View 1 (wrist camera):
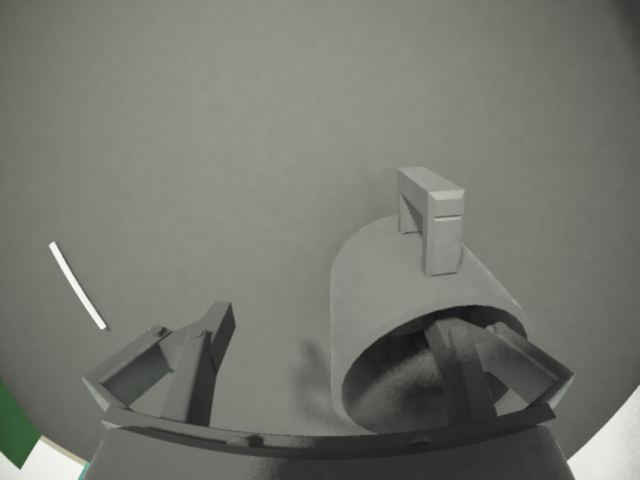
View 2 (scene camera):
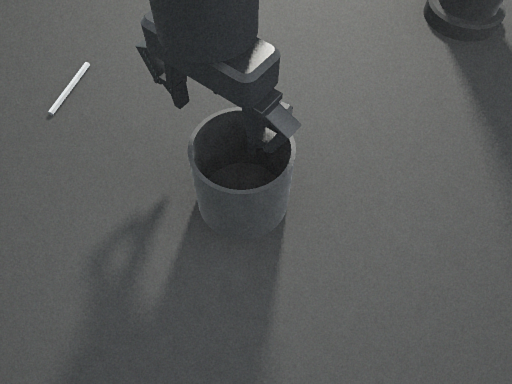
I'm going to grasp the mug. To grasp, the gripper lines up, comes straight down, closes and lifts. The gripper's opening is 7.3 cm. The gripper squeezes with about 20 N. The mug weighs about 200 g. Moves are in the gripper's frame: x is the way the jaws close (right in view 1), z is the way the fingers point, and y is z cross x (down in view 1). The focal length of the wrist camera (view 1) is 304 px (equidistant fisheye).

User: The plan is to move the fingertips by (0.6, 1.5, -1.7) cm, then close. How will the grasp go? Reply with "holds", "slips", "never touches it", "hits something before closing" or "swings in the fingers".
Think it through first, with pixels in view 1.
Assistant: Open fingertips: (245, 373) and (442, 369)
Their height above the table: 7.1 cm
Way in: clear.
The fingers overlap it by 0.5 cm from their tips.
Width at the pads: 0.4 cm
Once gripped, the pads press on it about 5° from head-on.
Weight: about 200 g
Center of mass: (414, 305), 3.8 cm horizontally from the middle of where it's gripped
The pads can hold that.
Answer: holds

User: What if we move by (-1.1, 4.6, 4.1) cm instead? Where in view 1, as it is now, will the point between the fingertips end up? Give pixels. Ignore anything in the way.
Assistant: (309, 337)

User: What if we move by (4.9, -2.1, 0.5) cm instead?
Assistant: (457, 257)

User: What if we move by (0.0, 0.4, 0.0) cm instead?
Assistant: (328, 325)

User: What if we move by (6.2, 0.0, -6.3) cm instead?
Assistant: (557, 436)
